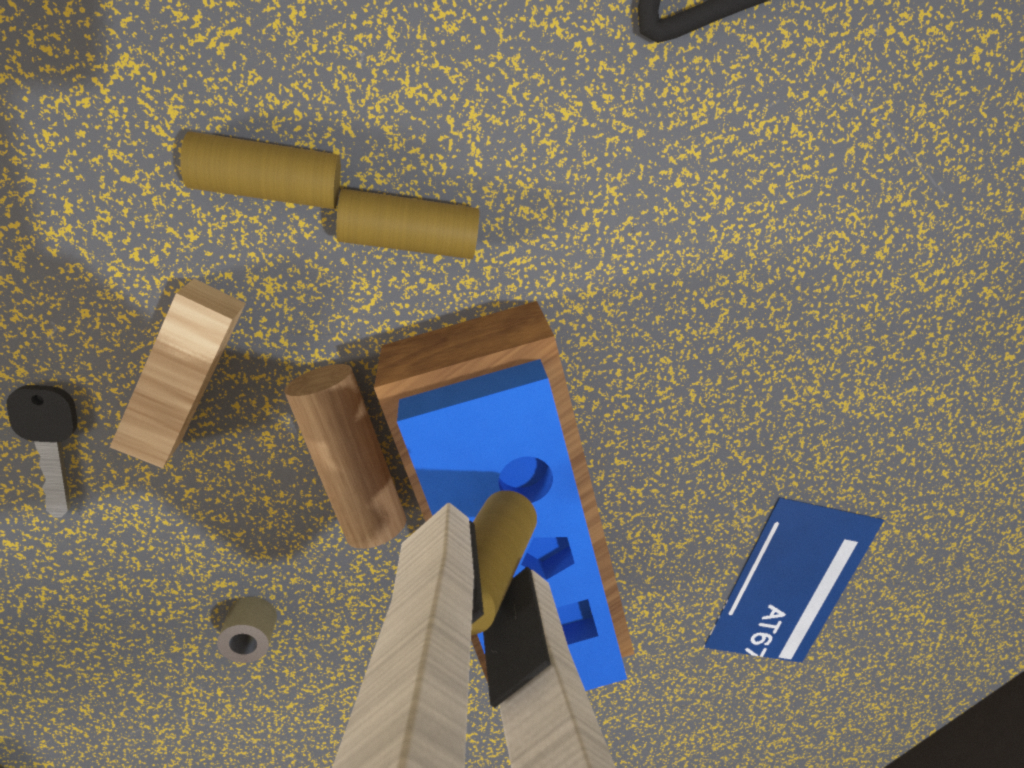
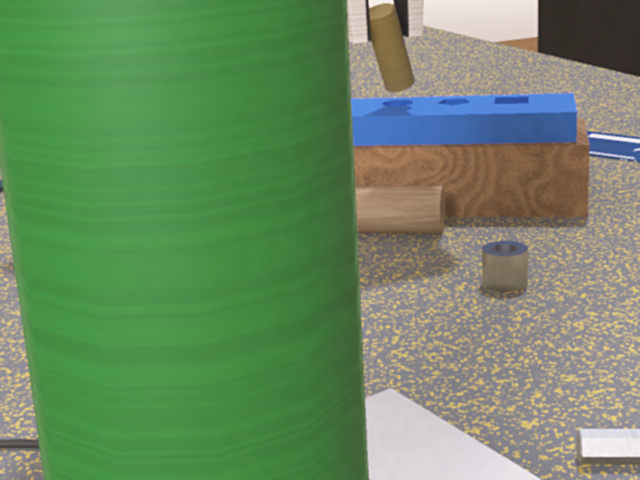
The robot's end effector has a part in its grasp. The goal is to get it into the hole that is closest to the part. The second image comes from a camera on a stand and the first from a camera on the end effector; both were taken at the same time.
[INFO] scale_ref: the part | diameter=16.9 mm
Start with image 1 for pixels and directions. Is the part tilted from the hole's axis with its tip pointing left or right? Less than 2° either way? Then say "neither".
Right
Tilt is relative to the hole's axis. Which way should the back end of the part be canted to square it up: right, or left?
It should be canted right.
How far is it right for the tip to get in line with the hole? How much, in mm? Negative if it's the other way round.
7
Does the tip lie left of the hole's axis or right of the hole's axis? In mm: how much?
Left, 7 mm
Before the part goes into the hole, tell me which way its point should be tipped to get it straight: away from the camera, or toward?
Toward
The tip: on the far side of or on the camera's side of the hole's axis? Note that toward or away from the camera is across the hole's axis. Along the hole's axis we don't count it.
Far side
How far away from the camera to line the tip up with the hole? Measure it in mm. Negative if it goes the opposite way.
-3
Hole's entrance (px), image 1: (525, 480)
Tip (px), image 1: (509, 515)
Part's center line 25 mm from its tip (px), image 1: (485, 561)
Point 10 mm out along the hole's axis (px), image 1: (530, 498)
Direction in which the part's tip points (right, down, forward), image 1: [0.26, -0.31, 0.91]
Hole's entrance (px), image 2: (397, 103)
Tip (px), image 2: (399, 83)
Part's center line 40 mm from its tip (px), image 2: (381, 18)
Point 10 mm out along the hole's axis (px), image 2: (396, 85)
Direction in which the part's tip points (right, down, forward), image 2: [0.29, 0.76, 0.58]
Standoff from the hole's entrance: 12 mm
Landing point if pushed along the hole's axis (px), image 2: (400, 105)
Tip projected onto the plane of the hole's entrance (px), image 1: (505, 493)
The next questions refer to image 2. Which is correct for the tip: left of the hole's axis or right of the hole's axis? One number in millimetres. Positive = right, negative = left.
2
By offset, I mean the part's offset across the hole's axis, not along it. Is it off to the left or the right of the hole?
right
